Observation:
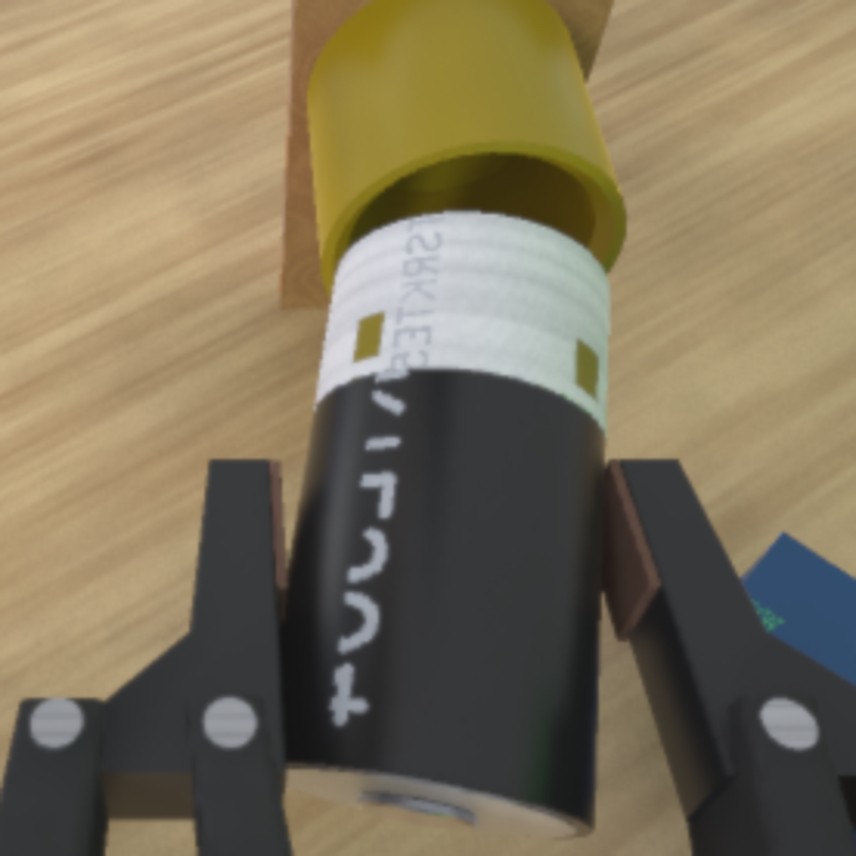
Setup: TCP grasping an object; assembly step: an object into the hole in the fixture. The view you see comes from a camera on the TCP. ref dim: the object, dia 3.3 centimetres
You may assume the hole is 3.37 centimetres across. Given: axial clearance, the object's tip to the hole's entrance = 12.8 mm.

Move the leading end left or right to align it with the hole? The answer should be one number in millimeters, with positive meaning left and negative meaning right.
-1.2
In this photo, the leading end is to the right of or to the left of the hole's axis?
Left
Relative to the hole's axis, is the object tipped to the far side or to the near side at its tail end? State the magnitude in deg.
Far side, 5 deg
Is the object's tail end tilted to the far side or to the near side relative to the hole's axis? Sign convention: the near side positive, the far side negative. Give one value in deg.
-5
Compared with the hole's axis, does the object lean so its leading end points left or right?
Right
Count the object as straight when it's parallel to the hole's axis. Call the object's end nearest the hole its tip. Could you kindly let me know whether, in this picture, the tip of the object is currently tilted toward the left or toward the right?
The tip is tilted toward the right.
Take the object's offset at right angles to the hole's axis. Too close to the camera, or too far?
Too close.
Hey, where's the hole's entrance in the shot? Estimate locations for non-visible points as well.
(470, 256)
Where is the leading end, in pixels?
(467, 292)
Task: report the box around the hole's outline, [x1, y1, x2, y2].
[347, 164, 597, 331]
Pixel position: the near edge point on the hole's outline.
(453, 169)
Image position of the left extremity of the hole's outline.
(350, 282)
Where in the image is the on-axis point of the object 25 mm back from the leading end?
(449, 474)
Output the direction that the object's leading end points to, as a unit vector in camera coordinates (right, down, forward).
[0.20, -0.88, 0.43]
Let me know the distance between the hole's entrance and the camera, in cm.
14.9 cm
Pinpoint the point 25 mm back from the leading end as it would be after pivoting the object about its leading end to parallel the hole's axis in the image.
(500, 463)
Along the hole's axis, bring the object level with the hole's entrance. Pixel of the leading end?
(453, 218)
